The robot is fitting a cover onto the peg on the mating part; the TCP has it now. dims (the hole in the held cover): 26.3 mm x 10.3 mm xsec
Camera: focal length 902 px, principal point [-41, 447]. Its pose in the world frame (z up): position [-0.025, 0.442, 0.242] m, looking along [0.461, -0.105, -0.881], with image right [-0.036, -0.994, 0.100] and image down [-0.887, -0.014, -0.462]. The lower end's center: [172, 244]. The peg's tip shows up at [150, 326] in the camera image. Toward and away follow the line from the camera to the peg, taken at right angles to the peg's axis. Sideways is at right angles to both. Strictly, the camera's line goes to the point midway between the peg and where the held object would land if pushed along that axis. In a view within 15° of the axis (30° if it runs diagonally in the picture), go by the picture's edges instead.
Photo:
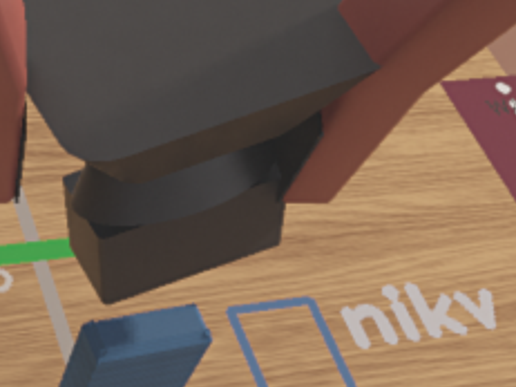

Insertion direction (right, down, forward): [-0.10, 0.46, 0.88]
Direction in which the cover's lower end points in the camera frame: [0.18, 0.57, 0.80]
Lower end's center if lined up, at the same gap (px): [179, 268]
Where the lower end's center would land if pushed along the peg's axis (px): [144, 304]
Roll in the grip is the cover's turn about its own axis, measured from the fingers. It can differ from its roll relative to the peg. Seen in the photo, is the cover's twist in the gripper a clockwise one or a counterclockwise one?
It's a counterclockwise twist.
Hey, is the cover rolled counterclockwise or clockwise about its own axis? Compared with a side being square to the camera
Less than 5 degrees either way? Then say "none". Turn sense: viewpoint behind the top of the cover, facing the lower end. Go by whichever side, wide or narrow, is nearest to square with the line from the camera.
Counterclockwise
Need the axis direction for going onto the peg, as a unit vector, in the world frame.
[0.00, 0.00, -1.00]
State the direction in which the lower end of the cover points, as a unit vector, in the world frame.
[-0.14, -0.27, -0.95]
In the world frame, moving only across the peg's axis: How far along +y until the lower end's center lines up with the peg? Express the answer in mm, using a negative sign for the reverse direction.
0
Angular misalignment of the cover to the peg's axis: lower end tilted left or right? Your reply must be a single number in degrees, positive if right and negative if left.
18
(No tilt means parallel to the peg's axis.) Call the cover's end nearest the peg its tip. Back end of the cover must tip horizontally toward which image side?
Right
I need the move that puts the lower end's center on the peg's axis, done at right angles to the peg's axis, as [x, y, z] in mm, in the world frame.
[-5.6, -0.5, 0.0]
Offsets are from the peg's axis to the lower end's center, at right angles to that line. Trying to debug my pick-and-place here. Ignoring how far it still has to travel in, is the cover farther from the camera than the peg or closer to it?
Farther
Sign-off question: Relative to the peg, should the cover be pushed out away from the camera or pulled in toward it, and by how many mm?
In toward the camera, 5 mm
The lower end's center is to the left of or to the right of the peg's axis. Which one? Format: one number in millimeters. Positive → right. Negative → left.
-3
